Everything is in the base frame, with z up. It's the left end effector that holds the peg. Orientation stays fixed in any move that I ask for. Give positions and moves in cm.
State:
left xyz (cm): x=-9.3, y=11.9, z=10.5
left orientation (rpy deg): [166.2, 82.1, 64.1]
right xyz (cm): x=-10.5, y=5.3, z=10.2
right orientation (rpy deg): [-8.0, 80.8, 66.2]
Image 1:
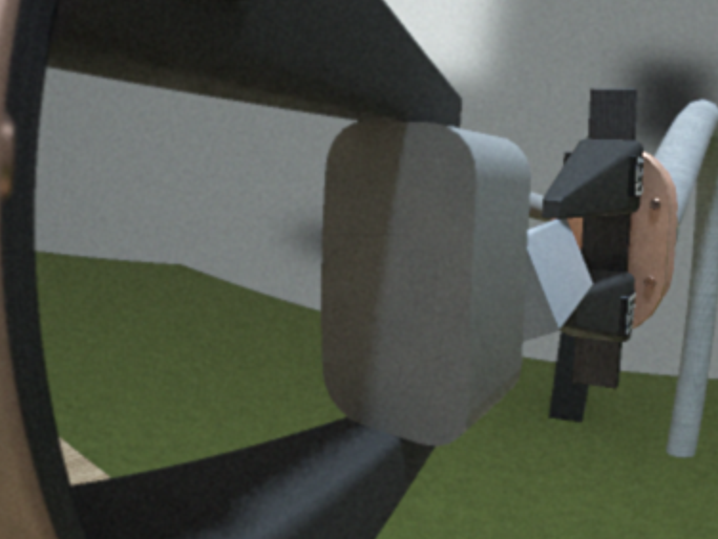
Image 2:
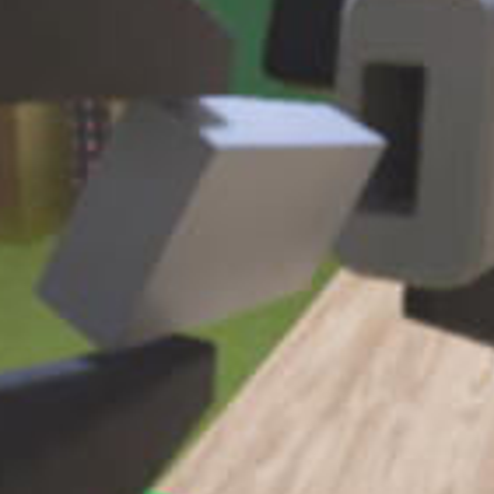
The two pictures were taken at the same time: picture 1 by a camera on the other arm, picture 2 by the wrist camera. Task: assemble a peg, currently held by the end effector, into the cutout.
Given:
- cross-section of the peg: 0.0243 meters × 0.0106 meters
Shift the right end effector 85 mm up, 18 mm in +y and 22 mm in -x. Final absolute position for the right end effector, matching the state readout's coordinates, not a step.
x=-12.7, y=7.1, z=18.7
